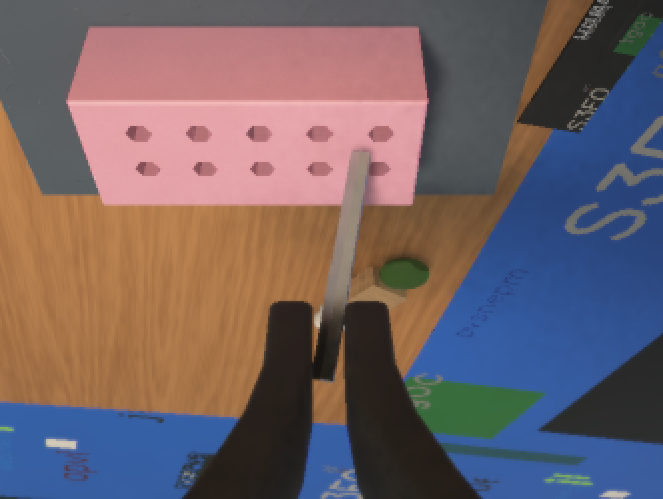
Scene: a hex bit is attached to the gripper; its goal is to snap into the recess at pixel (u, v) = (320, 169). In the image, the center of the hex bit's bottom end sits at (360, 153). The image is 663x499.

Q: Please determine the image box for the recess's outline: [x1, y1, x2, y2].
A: [308, 162, 332, 176]

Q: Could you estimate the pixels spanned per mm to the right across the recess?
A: 4.9

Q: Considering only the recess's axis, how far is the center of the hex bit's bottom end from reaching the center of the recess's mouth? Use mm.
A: 1 mm

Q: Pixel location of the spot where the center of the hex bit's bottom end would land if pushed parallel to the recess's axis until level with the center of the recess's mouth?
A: (360, 150)

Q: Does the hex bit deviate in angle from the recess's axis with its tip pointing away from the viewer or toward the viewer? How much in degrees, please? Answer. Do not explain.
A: 22° toward

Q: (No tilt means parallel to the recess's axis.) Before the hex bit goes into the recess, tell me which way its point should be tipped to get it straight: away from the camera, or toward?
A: Away

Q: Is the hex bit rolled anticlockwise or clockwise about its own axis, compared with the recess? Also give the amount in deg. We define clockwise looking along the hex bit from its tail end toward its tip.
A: Unclear from this view: somewhere between 35° clockwise and 0°. I'd look again from closer, or from another side.

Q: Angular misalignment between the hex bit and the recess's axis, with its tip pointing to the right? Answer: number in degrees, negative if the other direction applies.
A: +11

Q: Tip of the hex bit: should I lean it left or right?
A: Left.

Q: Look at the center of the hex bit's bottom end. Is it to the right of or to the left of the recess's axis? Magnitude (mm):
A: 8 mm right

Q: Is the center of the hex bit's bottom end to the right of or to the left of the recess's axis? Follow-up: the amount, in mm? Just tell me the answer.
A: 8 mm right

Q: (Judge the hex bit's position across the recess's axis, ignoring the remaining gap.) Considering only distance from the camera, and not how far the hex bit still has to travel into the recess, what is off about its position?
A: It is too close to the camera

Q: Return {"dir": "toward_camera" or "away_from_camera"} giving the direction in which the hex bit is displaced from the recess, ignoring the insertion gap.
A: {"dir": "toward_camera"}
